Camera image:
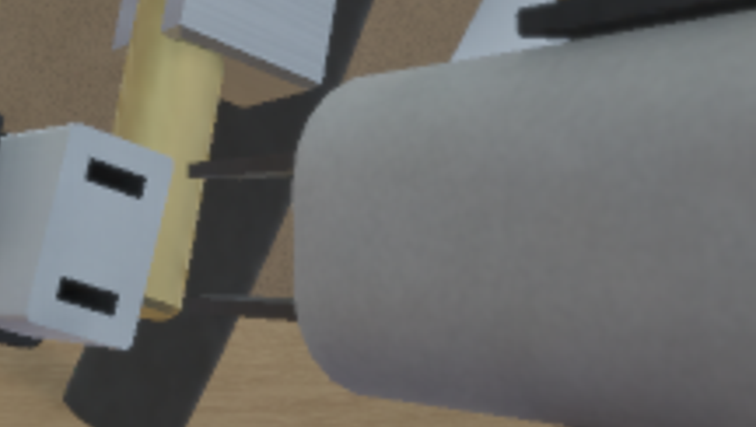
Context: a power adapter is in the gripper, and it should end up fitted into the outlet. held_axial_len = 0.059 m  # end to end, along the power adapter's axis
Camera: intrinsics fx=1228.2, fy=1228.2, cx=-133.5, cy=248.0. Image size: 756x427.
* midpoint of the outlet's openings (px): (101, 237)
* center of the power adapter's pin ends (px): (212, 237)
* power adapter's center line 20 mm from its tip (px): (369, 236)
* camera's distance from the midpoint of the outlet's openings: 12.9 cm
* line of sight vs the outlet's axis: 33°
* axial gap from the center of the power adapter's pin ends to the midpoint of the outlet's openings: 12 mm
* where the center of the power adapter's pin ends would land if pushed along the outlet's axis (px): (139, 238)
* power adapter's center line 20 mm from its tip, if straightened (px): (371, 235)

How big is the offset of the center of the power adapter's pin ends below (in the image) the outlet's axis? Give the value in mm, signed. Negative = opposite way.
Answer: 0

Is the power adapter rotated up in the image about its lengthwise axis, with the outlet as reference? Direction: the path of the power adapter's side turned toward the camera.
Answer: no

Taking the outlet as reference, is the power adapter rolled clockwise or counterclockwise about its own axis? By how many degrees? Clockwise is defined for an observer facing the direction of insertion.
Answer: 16° counterclockwise

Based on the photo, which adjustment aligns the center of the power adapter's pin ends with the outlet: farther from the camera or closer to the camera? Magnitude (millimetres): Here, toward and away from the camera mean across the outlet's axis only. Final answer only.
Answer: 5 mm closer
